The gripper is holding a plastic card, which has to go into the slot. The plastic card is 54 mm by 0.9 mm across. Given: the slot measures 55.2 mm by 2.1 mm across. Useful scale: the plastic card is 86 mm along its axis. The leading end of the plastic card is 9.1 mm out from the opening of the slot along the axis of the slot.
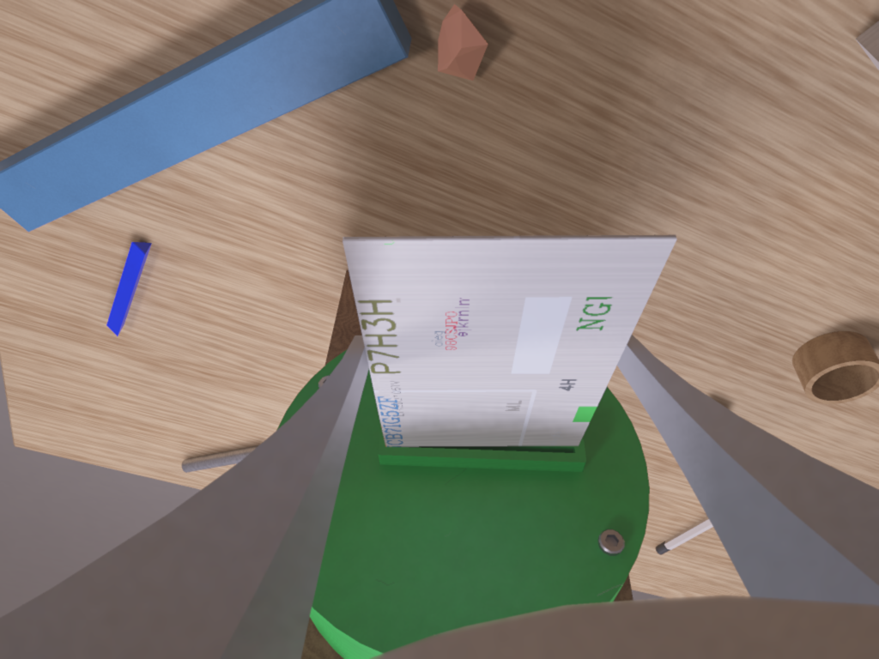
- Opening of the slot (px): (481, 446)
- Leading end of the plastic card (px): (481, 444)
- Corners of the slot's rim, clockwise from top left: (390, 440), (573, 446), (574, 453), (389, 446)
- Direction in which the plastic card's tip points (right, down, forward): [0.01, 0.55, 0.83]
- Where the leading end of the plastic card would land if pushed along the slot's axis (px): (480, 461)
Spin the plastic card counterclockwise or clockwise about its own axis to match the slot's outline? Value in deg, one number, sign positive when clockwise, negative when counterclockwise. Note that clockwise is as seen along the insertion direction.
+3
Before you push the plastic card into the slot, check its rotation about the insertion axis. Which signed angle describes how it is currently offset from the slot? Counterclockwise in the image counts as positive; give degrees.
+3°
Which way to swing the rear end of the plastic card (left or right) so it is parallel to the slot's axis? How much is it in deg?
Left, 1 deg
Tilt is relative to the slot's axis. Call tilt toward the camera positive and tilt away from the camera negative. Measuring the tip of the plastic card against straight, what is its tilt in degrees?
-9°
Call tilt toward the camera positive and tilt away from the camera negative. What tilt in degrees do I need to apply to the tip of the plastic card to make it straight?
+9°
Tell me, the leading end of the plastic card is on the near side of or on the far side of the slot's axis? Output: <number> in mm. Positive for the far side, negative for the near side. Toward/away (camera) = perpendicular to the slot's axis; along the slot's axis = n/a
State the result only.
-4.9
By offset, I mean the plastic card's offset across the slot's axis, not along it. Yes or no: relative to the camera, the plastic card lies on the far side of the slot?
No
